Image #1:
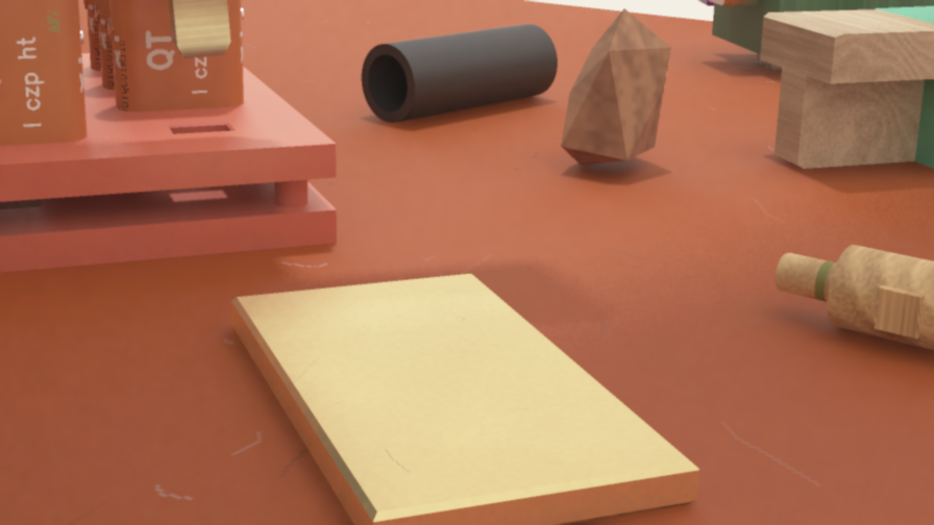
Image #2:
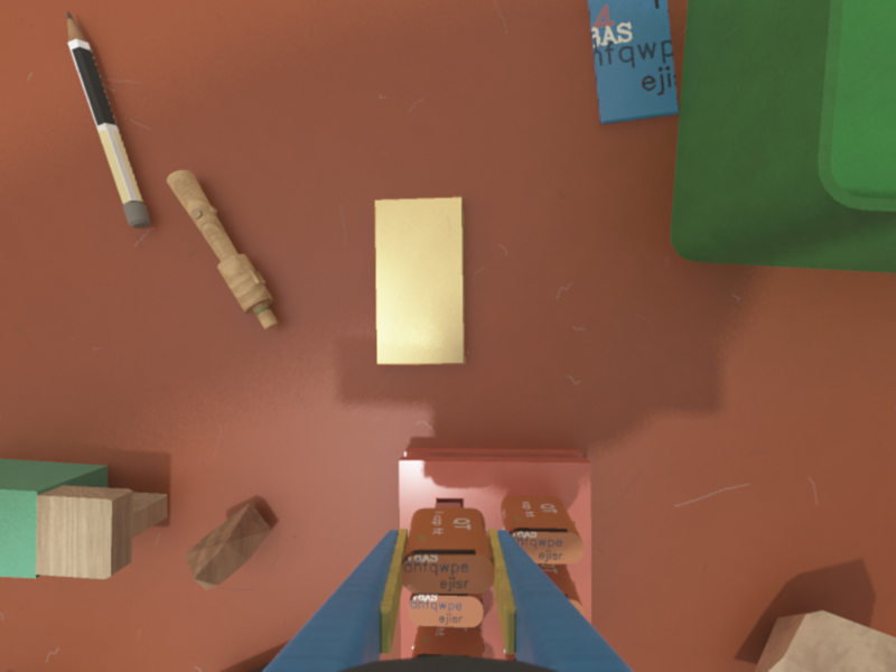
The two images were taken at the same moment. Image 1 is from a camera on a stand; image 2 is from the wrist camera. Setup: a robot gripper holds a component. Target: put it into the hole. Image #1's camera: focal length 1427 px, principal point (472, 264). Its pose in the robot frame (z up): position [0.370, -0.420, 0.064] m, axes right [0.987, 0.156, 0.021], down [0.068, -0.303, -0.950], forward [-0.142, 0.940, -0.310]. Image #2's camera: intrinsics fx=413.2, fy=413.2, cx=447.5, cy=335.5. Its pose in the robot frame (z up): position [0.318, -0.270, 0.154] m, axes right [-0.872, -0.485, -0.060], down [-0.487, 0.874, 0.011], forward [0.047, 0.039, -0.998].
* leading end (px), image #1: (202, 54)
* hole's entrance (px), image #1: (200, 128)
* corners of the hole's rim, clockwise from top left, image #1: (168, 125), (225, 122), (233, 130), (174, 133)
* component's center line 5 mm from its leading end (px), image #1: (199, 20)
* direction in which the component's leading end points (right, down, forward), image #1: [0.03, 0.94, 0.34]
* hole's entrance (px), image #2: (449, 507)
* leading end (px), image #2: (447, 508)
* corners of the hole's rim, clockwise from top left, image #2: (436, 498), (463, 498), (463, 515), (436, 515)
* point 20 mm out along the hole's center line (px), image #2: (446, 536)
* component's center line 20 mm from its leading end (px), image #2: (447, 540)
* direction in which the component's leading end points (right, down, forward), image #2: [0.00, 0.00, 1.00]
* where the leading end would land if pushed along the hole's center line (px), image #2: (450, 492)
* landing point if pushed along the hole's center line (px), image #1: (205, 134)
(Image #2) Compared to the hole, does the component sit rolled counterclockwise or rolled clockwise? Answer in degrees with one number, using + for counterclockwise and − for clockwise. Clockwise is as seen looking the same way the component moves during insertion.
-0.5
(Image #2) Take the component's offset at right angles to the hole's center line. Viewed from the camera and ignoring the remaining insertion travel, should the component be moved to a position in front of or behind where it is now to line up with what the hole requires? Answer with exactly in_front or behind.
behind
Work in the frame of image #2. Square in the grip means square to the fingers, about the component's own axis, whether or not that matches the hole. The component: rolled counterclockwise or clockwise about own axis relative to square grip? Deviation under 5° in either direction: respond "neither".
neither
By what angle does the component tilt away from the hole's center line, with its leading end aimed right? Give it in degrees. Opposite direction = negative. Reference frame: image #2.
-3.3
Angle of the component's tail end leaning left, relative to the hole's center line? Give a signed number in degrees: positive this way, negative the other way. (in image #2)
-3.3
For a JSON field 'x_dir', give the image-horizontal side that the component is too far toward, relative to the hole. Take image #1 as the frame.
right
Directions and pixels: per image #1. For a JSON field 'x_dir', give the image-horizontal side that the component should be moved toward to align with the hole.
left
